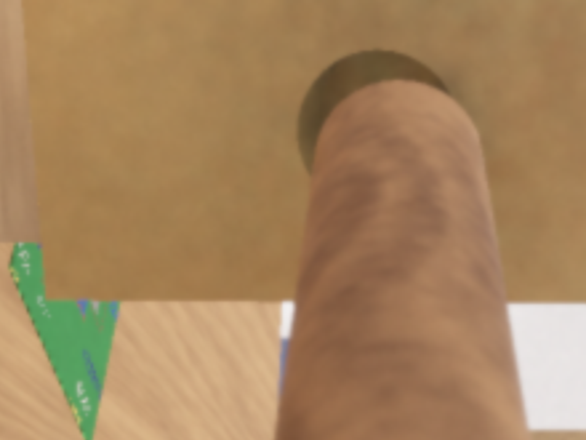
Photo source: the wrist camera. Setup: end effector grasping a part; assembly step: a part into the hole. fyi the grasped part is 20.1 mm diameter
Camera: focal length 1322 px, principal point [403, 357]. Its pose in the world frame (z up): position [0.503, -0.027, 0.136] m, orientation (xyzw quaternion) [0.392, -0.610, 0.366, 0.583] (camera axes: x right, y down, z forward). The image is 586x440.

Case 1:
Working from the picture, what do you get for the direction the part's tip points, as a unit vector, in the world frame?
[0.07, -1.00, -0.06]

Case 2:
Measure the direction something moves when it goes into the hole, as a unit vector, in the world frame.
[-0.16, -0.99, 0.00]

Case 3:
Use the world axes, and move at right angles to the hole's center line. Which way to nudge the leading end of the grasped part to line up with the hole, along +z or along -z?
-z

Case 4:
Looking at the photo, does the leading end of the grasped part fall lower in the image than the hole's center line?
yes

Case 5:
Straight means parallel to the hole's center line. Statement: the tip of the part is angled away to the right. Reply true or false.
false

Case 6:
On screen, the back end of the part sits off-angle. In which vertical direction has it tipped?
Down

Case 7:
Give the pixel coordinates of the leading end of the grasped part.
[398, 161]

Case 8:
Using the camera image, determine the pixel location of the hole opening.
[378, 133]

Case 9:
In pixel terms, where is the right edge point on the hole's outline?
[460, 134]

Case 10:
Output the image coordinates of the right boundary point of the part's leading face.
[481, 160]

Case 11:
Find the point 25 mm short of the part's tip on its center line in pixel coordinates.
[399, 247]

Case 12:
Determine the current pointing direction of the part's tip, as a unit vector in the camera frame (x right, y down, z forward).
[-0.01, -0.48, 0.87]

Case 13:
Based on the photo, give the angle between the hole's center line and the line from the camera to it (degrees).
8

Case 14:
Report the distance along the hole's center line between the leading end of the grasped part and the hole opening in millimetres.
Hard to tell from nearly end-on: roughly 0 to 11 mm. A side view would settle it.

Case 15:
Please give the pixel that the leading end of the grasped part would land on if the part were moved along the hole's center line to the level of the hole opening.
[401, 153]

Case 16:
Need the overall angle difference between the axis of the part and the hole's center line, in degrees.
13
